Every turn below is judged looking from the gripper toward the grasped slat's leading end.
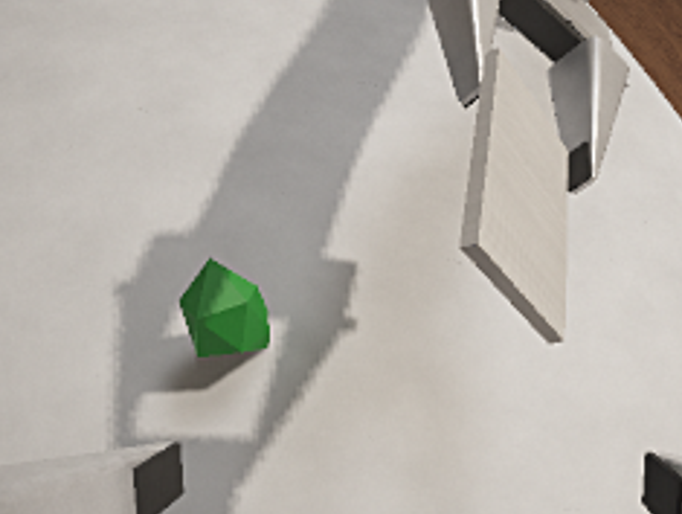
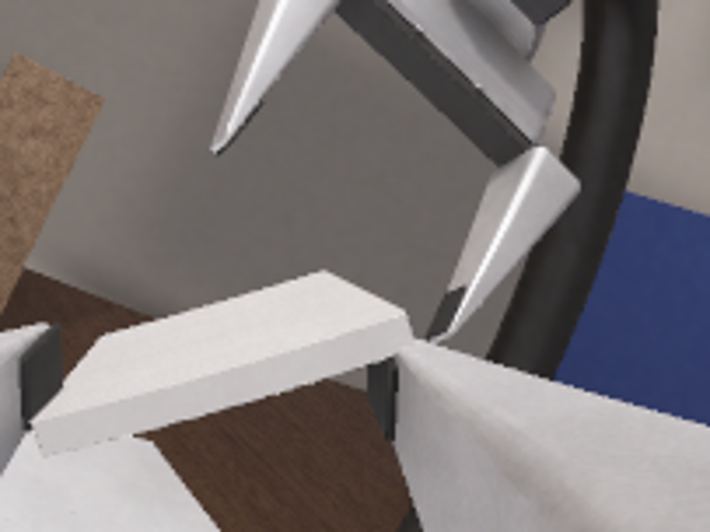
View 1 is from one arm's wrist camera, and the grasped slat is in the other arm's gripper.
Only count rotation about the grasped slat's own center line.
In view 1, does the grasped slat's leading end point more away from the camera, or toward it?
toward
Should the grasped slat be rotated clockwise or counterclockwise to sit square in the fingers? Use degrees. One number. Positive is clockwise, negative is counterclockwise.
+17
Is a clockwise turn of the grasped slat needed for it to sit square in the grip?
yes
